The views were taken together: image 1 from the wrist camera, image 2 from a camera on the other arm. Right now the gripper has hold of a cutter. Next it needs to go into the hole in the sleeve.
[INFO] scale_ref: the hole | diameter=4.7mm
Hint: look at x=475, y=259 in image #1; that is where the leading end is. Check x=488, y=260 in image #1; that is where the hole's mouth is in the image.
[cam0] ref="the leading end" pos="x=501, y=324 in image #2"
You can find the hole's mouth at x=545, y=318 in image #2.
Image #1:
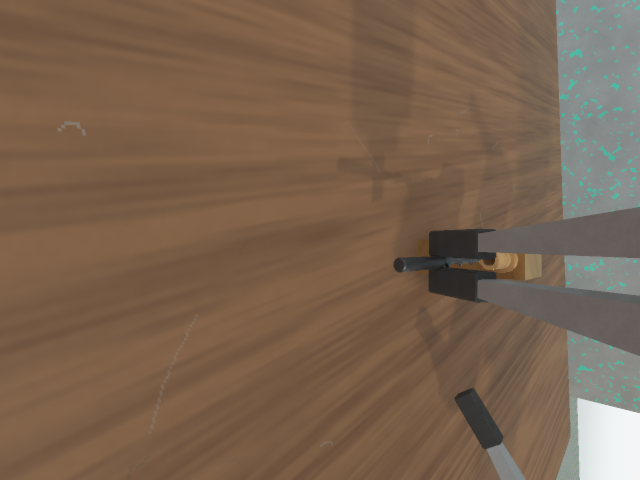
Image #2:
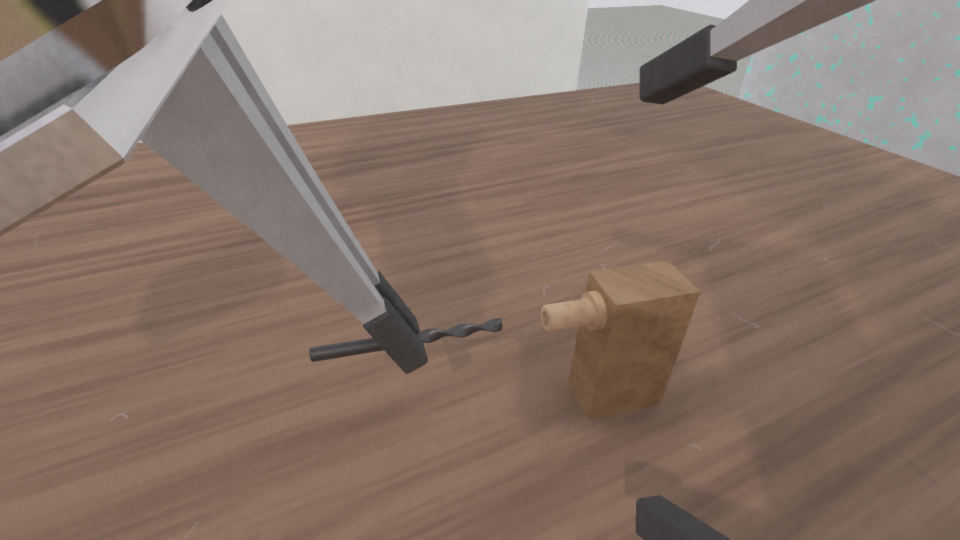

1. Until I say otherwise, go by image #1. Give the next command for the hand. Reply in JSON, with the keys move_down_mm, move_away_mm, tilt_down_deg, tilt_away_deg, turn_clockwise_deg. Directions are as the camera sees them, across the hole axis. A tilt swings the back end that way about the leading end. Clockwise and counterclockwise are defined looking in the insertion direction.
{"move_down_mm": 0.6, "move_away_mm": 0.0, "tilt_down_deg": 0, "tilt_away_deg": 0, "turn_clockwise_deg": 0}
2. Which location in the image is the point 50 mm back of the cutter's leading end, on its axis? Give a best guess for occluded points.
x=408, y=264
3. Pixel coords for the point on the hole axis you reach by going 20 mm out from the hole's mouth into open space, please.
x=469, y=261
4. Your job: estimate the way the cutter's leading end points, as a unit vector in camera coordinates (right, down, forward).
[0.69, 0.01, 0.72]
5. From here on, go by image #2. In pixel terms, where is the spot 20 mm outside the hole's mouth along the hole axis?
x=482, y=328
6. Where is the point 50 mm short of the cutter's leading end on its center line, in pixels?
x=328, y=351
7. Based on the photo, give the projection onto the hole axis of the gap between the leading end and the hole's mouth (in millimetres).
14 mm
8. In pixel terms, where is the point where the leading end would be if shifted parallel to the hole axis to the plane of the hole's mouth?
x=544, y=317
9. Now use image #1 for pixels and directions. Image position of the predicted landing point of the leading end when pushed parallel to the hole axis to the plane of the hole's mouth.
x=488, y=258
